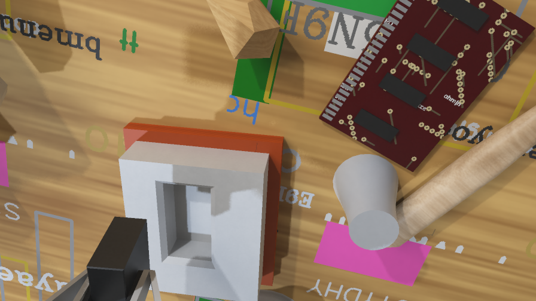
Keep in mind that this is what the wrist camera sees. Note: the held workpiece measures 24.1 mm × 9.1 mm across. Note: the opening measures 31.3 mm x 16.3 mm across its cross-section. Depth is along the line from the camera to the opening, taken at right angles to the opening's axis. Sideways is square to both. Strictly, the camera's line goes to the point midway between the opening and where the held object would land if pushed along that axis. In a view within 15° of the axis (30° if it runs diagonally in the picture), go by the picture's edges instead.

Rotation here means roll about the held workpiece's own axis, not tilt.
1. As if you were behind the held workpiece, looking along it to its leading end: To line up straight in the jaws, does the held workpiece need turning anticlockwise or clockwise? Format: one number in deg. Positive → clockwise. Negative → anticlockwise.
-3
